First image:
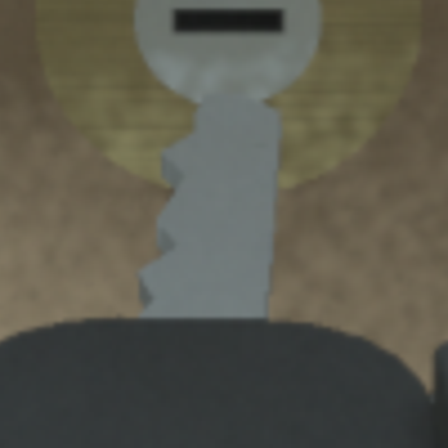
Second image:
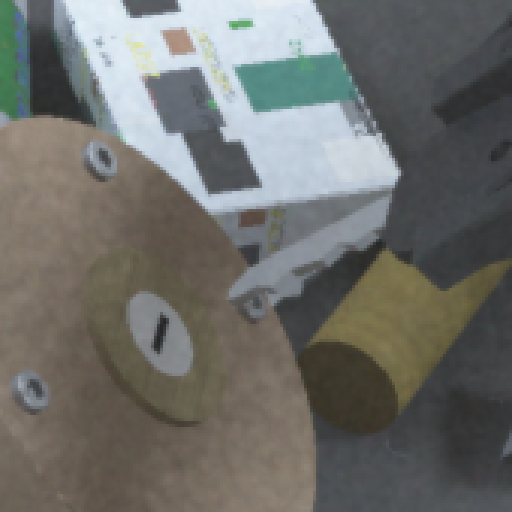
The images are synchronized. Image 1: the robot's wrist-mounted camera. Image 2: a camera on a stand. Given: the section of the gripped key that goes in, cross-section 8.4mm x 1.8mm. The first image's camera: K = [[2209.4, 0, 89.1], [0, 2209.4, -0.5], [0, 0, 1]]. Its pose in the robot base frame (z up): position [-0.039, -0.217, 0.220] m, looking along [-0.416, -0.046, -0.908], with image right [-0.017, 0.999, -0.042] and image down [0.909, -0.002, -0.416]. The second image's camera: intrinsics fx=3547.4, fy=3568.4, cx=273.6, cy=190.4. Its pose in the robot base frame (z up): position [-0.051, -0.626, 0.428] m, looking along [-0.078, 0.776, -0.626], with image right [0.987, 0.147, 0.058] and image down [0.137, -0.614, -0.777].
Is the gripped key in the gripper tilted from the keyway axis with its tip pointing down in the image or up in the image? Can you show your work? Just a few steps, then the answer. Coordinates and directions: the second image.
Tip at (232, 297)
50 mm back along its center line: (484, 168)
If it were straight, that would be at (480, 145)
The difference has a component of 21.7 px down in the image
At about 6.86 px/mm, that's 21.7 / 6.86 = 3.2 mm
Its rear end leans asin(3.2 / 50) = 4° that way, so its tip points up in the image
Answer: Up
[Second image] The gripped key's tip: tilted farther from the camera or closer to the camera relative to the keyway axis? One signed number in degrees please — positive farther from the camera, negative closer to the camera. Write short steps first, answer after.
If it were straight, the gripped key would be seen about 58° from end-on
It's seen about 56° from end-on
Its rear end leans 58 - 56 = 2° closer to the camera, so its tip points farther from the camera
Answer: +2
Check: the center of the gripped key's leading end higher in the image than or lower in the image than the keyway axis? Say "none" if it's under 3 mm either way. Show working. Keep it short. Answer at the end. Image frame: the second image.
Tip at (232, 297), keyway at (159, 334)
Gap along the axis ≈ 14.8 mm
Pushed straight in, it lands at (163, 340)
Its miss has a component of 7.4 px down in the image
Scale that way ≈ 6.45 px/mm
Offset = 7.4 / 6.45 = 1.1 mm
Answer: none
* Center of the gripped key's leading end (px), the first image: (223, 105)
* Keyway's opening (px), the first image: (227, 20)
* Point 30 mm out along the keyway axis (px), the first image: (235, 181)
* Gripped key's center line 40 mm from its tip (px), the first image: (182, 409)
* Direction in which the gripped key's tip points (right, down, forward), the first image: [0.11, -0.37, 0.92]
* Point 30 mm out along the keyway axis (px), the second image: (301, 246)
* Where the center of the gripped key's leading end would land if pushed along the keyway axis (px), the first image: (220, 32)
